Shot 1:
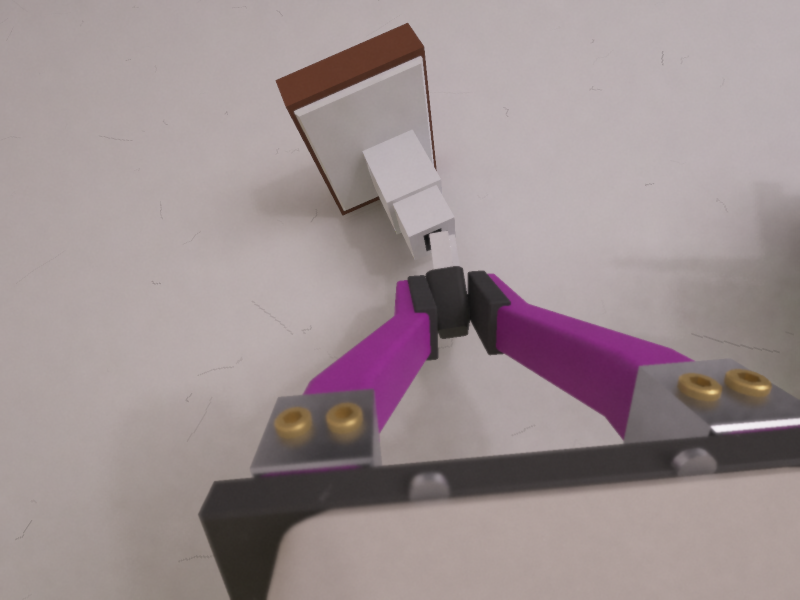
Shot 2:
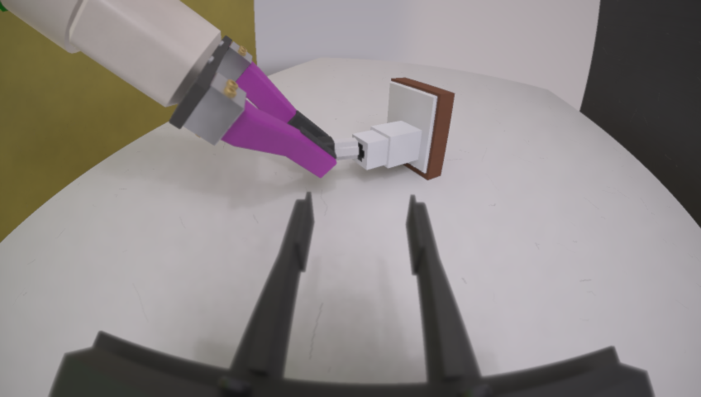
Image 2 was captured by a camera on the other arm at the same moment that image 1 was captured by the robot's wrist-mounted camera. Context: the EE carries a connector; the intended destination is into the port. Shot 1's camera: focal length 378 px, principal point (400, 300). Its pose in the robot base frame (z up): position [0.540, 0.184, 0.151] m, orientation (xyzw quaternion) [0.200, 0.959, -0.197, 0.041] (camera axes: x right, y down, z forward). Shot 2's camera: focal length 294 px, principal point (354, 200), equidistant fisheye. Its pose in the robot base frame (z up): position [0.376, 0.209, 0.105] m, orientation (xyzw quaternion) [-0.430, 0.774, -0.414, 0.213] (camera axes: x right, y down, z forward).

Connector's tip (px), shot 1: (440, 240)
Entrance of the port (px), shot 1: (433, 240)
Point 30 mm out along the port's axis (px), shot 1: (468, 307)
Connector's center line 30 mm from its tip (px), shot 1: (451, 316)
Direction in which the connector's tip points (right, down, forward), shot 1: [-0.08, -0.92, 0.37]
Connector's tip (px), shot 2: (356, 147)
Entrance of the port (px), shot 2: (359, 151)
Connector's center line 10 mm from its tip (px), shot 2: (340, 149)
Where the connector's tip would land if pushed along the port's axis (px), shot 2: (360, 146)
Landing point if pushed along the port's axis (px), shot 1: (436, 232)
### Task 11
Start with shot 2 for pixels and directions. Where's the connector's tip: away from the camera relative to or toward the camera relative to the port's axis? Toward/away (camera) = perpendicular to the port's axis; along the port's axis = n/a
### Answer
Toward
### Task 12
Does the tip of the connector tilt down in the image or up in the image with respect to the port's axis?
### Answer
Down
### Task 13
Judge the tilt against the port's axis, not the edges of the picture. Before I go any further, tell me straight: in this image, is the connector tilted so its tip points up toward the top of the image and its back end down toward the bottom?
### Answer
No
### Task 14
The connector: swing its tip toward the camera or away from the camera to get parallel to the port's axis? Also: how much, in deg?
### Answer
Away, 15°
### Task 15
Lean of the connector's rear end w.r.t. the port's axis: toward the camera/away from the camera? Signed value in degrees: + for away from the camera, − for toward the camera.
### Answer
15
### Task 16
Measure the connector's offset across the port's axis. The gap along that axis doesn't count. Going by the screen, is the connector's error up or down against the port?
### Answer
The error is up on the screen.
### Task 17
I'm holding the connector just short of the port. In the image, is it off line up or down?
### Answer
up
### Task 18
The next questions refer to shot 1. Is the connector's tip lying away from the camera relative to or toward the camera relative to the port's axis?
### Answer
Toward
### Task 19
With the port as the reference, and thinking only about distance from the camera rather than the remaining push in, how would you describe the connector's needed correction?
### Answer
Further from the camera
